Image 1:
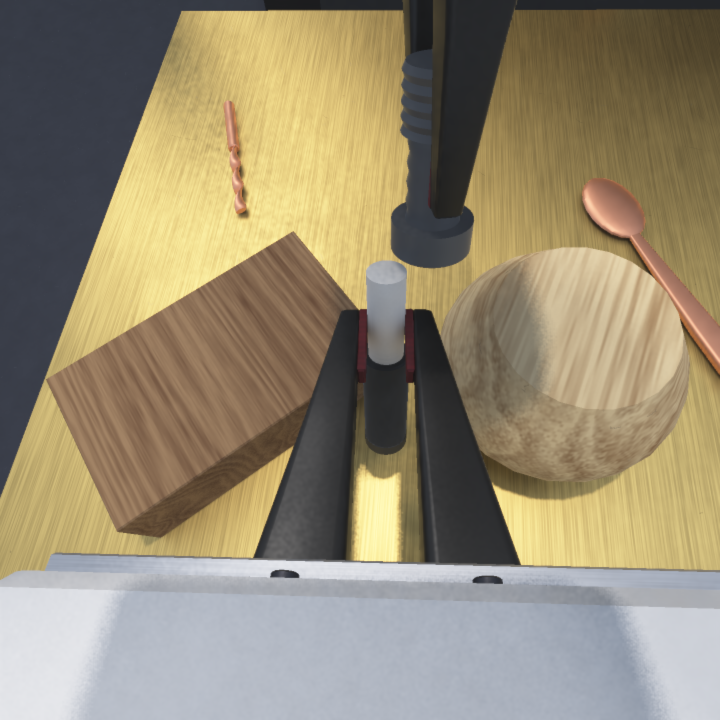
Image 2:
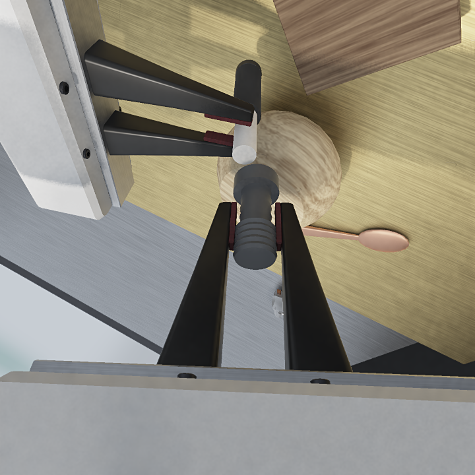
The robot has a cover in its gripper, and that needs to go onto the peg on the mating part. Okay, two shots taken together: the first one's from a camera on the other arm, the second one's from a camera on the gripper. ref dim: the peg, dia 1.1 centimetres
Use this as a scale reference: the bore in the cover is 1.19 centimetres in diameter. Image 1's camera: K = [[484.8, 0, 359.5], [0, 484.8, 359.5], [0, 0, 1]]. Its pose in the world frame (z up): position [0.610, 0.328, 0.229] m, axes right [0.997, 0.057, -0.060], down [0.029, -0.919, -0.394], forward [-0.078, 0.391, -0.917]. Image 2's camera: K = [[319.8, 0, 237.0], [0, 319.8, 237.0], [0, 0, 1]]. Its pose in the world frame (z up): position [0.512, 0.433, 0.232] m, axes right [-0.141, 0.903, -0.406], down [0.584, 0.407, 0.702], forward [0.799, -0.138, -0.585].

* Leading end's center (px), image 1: (430, 246)
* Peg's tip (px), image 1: (386, 271)
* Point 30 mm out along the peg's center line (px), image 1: (386, 160)
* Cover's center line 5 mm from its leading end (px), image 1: (431, 229)
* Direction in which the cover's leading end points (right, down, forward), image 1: [0.04, 0.70, 0.71]
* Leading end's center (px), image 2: (256, 180)
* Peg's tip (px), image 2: (244, 155)
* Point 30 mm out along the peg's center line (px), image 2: (241, 203)
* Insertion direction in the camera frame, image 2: [0.05, -0.80, 0.60]
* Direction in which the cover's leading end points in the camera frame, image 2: [0.05, -0.80, 0.60]
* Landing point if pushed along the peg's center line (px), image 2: (256, 176)
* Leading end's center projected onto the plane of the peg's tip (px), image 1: (429, 256)

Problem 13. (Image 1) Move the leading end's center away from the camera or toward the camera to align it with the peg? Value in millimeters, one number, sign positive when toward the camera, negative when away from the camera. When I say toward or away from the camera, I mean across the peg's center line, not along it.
8

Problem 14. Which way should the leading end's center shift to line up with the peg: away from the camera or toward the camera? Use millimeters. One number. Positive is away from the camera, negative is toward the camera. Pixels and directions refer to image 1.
-8

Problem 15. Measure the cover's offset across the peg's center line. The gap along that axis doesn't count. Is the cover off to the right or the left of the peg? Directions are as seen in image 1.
It's off to the right.
